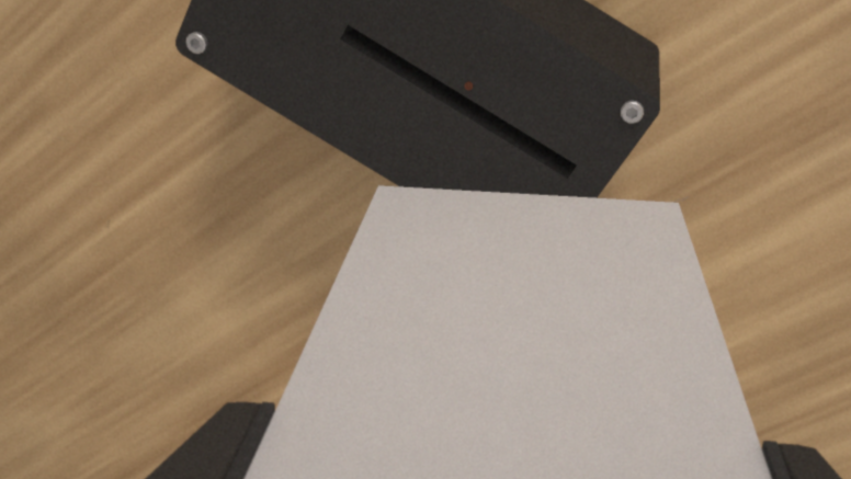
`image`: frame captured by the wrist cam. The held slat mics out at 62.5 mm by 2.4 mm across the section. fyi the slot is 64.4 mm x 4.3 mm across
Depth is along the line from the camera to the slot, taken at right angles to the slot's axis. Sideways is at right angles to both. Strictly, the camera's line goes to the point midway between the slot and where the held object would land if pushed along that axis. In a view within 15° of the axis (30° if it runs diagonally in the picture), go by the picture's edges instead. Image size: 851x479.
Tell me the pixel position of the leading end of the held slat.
(526,199)
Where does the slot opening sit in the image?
(458,102)
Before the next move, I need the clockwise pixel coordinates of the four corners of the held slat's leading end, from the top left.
(379,185), (677,202), (675,213), (380,196)
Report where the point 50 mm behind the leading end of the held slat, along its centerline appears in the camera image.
(518,327)
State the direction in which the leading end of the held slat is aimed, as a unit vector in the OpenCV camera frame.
[0.09, -0.40, 0.91]
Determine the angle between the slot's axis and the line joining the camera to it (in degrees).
22 degrees
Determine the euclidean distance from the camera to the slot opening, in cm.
21.0 cm
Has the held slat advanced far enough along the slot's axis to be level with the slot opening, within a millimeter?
no
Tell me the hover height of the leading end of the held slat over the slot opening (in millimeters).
30.4 mm
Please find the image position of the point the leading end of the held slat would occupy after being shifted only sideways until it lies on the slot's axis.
(429,148)
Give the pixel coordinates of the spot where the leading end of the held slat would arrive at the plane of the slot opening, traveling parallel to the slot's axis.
(543,146)
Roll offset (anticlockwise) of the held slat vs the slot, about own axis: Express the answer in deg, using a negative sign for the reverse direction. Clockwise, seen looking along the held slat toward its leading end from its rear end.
28
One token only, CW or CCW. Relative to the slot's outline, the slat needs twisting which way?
CW
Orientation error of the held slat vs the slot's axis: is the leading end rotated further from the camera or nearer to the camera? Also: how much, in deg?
further, 3 degrees
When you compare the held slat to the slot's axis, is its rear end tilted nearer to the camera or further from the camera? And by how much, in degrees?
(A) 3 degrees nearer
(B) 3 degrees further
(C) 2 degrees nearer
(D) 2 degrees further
A
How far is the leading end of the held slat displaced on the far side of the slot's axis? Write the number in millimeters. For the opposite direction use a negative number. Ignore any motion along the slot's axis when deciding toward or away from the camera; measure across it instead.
1.1
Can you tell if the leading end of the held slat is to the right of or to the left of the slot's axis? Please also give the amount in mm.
right, 22.8 mm
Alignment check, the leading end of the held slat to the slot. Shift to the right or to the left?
left
